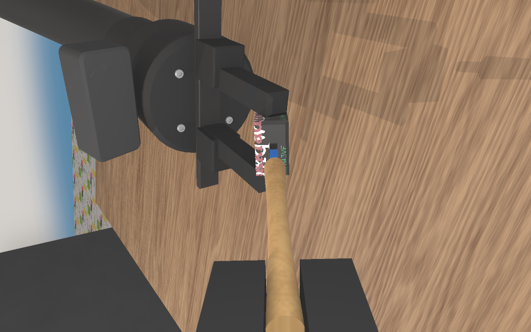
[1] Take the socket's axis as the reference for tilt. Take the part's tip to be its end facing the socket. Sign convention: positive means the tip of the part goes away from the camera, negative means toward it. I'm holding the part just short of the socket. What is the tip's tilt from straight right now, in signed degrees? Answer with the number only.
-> -7
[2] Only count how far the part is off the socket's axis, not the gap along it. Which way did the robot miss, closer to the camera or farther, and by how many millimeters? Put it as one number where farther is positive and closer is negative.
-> -1.1 mm
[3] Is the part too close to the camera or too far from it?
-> Too close
